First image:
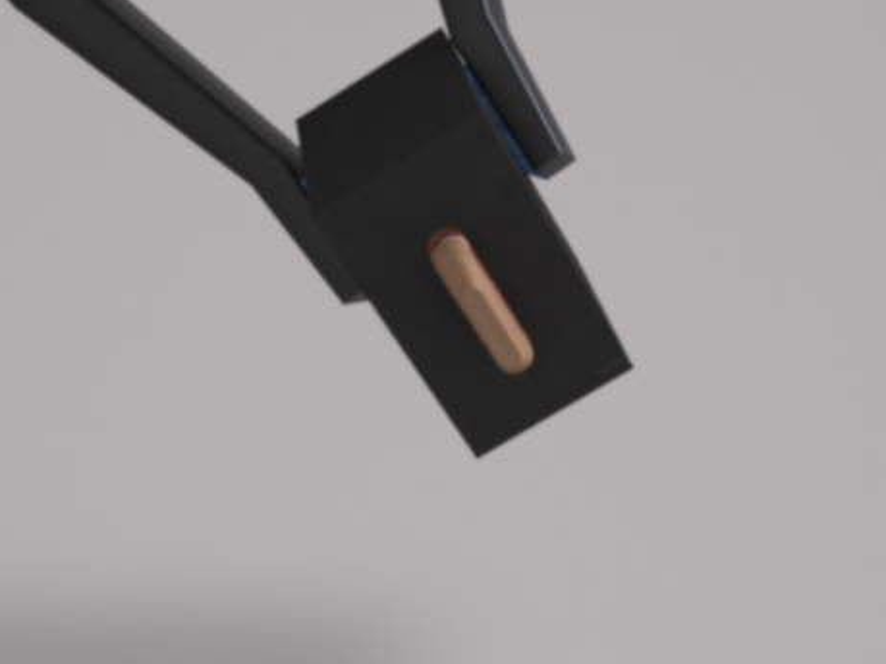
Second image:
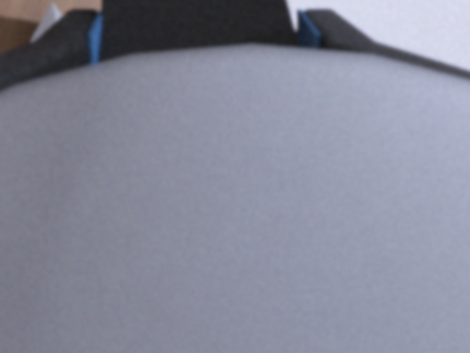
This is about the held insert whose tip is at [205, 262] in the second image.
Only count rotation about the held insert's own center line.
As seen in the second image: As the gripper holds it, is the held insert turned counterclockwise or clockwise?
Counterclockwise
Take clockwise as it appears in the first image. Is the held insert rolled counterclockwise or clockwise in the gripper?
Clockwise
